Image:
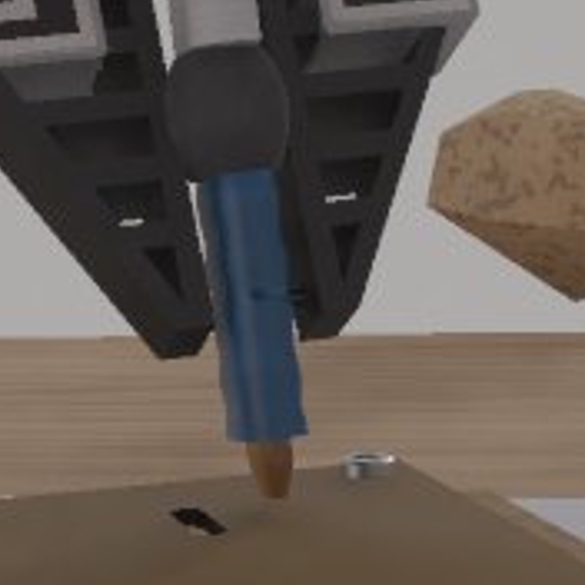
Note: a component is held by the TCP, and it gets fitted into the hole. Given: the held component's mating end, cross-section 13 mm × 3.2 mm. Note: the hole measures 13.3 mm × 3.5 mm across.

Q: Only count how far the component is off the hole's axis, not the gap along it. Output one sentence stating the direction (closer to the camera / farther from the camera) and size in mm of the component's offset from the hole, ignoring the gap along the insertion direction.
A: The component is 3.0 mm farther from the camera.
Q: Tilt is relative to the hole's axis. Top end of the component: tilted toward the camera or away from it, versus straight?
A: Away
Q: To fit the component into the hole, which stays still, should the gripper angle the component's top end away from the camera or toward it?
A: Angle the top end 8 degrees toward the camera.
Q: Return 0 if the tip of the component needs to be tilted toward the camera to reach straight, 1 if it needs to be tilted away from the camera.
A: 1
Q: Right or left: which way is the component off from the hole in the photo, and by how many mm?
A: Right, 8.0 mm
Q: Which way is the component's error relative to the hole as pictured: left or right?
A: Right
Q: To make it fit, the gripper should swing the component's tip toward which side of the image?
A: Left
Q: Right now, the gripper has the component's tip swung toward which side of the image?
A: Right
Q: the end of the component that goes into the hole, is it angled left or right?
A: right
